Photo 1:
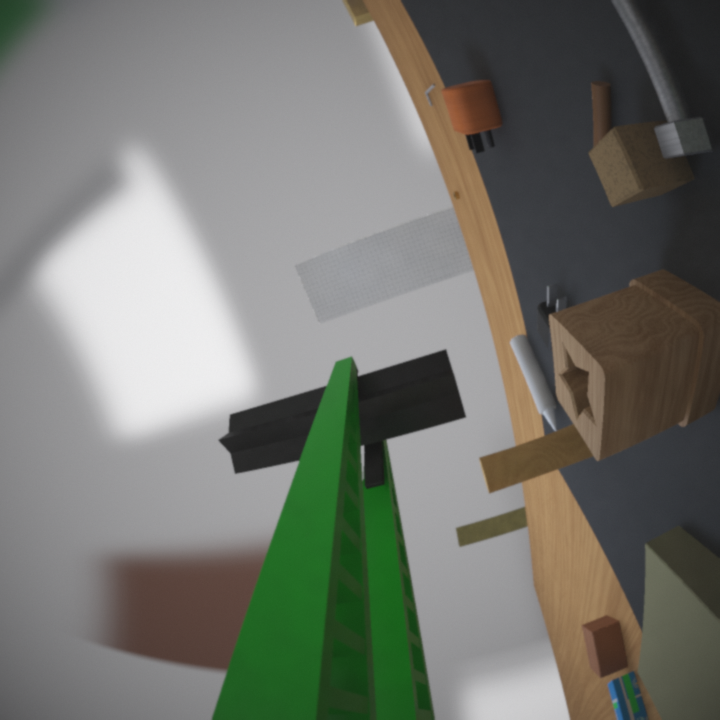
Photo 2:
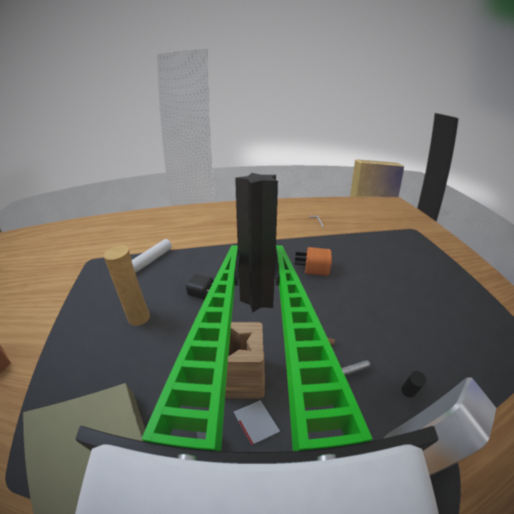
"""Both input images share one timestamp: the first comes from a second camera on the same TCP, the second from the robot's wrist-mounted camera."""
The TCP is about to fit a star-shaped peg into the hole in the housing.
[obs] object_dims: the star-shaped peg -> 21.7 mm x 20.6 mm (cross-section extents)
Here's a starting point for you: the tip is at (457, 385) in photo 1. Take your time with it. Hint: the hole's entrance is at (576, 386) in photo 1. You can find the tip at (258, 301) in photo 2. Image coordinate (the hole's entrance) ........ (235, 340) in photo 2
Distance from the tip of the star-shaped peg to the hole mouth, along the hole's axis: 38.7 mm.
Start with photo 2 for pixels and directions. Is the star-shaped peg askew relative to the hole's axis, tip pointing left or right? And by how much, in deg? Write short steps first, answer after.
Tip at (258, 301)
50 mm back along its center line: (258, 228)
If it were straight, that would be at (258, 230)
The difference has a component of 0.2 px right
At about 1.89 px/mm, that's 0.2 / 1.89 = 0.1 mm
Its rear end leans asin(0.1 / 50) = 0° that way
Answer: 0 degrees
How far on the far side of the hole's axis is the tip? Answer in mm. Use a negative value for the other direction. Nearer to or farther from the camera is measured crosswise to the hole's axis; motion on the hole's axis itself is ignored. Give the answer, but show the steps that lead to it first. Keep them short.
Photo 2: tip at (258, 301), hole at (235, 340)
Photo 1: tip at (457, 385), hole at (576, 386)
Let g be the gap along the axis, d the offset away from photo 2's camera, and s the offset to the right in photo 2
s ≈ 16.1 mm
In photo 2 it looks 23.7 mm out along the axis: 0.63 g + 0.77 d - 0.05 s = 23.7
In photo 1 it looks 33.0 mm out along the axis: 0.94 g + 0.25 d - 0.22 s = 33.0
Solving: g = 38.9 mm, d = 0.0 mm
Answer: 0.0
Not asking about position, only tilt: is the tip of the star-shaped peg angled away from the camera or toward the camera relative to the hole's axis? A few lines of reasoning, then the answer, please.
Tip at (258, 301)
50 mm back along its center line: (258, 228)
If it were straight, that would be at (258, 230)
The difference has a component of 1.6 px away from the camera
At about 0.86 px/mm, that's 1.6 / 0.86 = 1.9 mm
Its rear end leans asin(1.9 / 50) = 2° that way, so its tip points toward the camera
Answer: Toward
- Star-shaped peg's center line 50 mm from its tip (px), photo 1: (305, 428)
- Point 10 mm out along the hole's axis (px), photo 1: (549, 396)
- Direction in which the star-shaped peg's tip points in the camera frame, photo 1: [0.93, -0.29, -0.22]
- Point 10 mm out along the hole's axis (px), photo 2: (235, 332)
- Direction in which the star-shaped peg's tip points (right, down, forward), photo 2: [0.00, 0.86, 0.51]
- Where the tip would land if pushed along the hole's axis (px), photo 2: (257, 340)
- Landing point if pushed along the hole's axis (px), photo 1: (572, 345)
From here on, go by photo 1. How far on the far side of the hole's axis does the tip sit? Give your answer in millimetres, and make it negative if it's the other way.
-9.8
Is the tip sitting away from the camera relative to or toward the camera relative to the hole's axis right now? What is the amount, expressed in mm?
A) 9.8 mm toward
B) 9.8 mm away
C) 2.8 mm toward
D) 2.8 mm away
A
